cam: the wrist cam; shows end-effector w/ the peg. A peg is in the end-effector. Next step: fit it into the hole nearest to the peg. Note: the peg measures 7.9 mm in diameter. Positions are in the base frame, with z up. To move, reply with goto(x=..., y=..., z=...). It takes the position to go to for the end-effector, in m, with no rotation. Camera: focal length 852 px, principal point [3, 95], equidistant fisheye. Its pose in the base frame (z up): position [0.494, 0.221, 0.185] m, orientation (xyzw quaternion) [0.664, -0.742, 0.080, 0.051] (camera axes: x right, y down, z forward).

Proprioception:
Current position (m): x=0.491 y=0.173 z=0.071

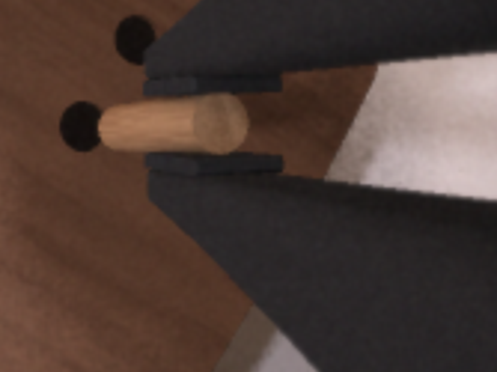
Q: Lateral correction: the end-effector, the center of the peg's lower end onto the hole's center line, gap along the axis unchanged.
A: goto(x=0.492, y=0.173, z=0.071)
